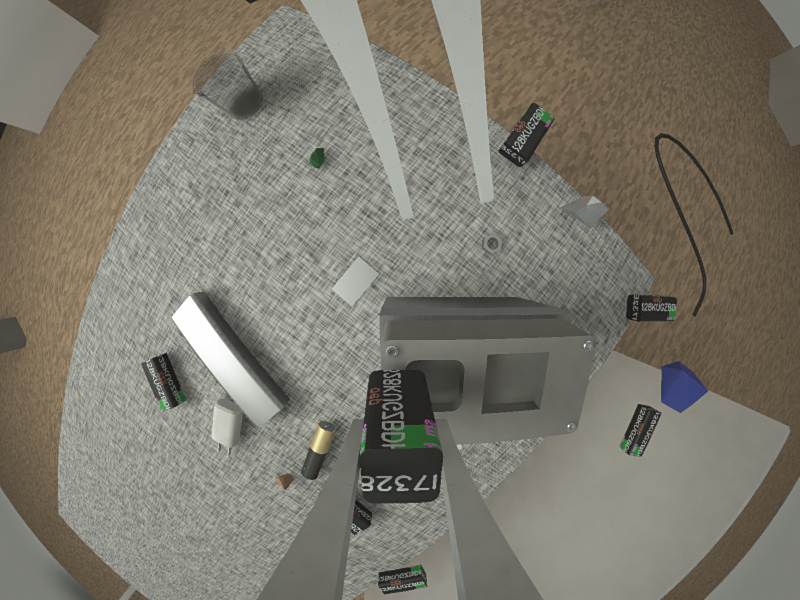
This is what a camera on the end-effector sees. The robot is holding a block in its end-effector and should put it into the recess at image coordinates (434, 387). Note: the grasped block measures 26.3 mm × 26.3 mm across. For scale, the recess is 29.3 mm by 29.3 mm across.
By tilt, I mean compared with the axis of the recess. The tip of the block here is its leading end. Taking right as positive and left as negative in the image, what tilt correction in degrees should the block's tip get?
2°
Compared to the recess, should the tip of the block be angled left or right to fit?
Right.
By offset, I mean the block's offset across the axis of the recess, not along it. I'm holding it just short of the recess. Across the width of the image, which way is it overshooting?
To the left.
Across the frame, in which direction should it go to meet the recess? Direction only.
right
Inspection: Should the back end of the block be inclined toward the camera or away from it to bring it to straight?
The back end should be inclined 2° toward the camera.
